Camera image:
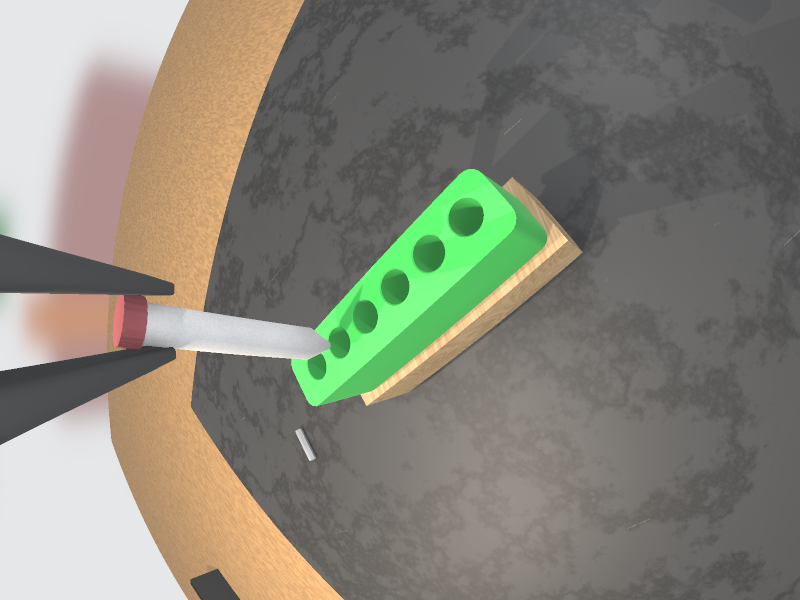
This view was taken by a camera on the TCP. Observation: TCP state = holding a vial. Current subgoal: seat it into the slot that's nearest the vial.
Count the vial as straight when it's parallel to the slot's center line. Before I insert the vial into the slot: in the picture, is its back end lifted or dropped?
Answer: Lifted
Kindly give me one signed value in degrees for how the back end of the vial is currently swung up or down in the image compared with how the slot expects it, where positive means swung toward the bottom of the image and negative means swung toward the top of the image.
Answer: -9°
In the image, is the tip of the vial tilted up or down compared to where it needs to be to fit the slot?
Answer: down
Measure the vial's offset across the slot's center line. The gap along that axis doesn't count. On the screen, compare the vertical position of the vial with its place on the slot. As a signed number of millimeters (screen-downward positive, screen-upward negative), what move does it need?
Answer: -0.8 mm
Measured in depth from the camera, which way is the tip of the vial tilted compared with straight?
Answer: Away from the camera
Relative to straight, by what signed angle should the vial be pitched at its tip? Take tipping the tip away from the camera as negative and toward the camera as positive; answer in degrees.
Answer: +2°
